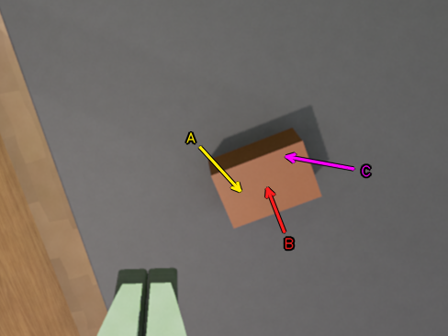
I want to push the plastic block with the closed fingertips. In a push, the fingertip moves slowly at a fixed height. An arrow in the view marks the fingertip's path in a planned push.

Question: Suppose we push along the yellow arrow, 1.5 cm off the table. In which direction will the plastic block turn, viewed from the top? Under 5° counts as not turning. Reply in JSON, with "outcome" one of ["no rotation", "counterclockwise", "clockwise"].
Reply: {"outcome": "counterclockwise"}
